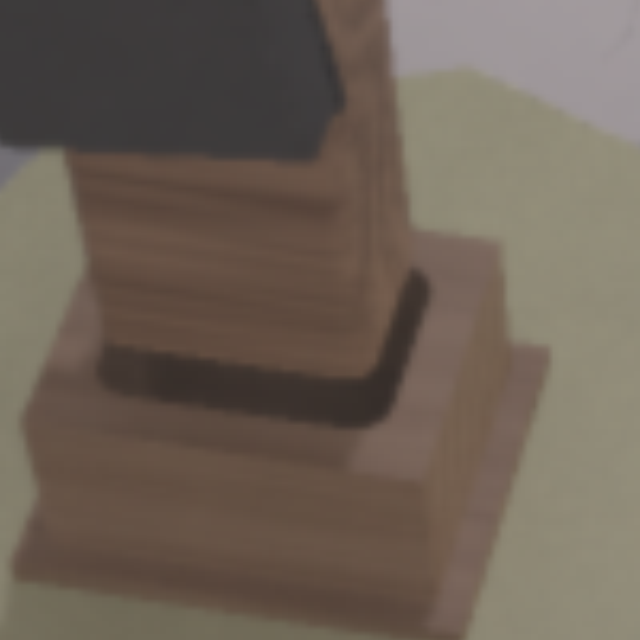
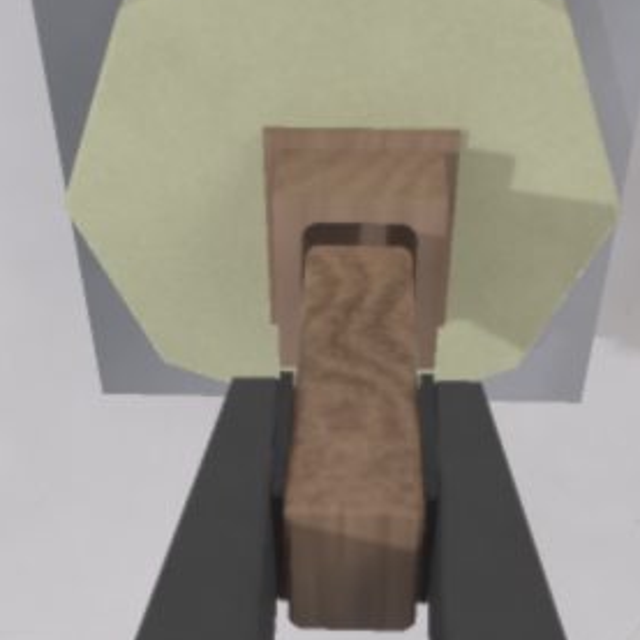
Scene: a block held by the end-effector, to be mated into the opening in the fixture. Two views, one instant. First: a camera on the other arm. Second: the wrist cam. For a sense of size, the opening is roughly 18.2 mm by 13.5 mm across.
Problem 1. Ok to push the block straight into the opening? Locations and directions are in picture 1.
Yes. It's lined up and straight, so push it straight in.
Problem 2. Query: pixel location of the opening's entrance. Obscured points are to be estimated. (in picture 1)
(265, 329)
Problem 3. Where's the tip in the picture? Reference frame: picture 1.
(260, 294)
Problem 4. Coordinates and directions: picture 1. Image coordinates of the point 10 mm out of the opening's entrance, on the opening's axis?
(246, 214)
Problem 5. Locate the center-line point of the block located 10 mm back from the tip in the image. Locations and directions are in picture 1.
(241, 177)
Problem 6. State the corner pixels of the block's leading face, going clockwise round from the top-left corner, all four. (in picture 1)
(160, 211), (409, 248), (363, 380), (107, 342)
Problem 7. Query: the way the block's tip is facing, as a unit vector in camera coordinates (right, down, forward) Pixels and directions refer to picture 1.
[-0.04, 0.61, 0.79]
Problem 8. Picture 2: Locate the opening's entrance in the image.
(358, 289)
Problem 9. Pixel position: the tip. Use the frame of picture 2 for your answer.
(358, 304)
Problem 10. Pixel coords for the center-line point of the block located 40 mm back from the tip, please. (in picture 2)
(353, 564)
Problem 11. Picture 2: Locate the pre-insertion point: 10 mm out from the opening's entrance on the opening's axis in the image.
(357, 340)
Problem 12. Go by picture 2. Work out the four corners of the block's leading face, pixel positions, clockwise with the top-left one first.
(311, 247), (407, 248), (401, 357), (312, 355)
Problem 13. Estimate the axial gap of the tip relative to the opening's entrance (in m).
0.0031 m
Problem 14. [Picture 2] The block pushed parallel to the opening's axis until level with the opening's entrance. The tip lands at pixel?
(358, 289)
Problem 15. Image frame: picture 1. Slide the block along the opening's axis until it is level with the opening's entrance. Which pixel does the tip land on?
(266, 329)
